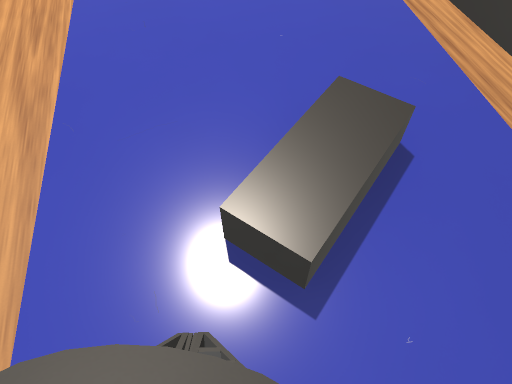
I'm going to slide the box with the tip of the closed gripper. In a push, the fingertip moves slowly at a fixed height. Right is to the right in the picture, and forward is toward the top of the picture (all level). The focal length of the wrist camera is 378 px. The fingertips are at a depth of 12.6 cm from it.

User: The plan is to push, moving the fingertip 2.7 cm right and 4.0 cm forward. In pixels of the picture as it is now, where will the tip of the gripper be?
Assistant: (272, 238)

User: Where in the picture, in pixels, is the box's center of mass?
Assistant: (323, 169)

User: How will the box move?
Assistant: It slides along with almost no turn.
